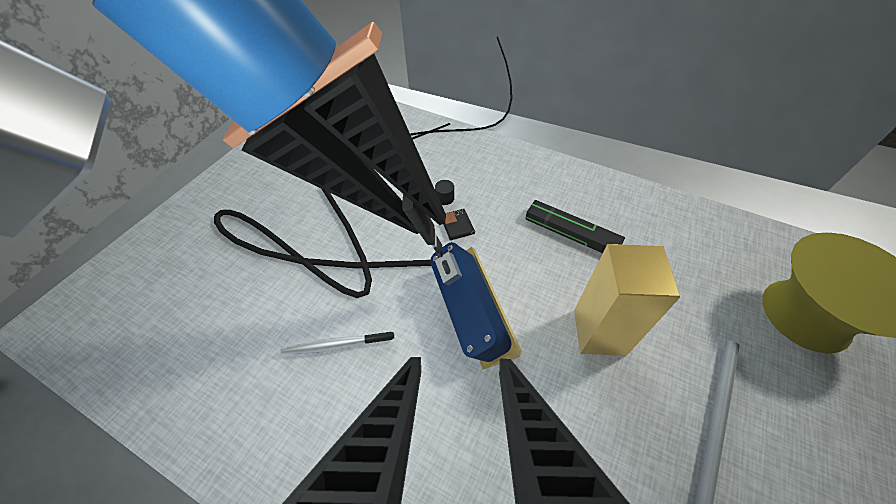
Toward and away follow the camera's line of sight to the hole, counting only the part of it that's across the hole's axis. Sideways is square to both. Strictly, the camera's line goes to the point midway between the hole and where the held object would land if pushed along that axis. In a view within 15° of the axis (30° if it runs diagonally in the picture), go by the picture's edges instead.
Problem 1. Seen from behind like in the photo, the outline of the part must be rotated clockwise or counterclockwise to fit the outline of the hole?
counterclockwise

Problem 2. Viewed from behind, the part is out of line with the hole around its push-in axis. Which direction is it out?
Clockwise

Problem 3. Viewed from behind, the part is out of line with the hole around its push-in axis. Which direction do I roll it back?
Counterclockwise

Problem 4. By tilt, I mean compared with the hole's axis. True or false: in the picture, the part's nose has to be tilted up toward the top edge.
True

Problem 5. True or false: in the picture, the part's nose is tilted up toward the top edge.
False

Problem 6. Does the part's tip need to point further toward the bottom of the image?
No

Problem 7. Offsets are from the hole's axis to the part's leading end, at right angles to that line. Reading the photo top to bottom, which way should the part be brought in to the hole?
Toward the bottom

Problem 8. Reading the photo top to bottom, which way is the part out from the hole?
Toward the top

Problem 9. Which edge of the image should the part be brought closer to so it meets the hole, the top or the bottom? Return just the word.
bottom

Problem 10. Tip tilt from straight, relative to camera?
9° away from the camera.
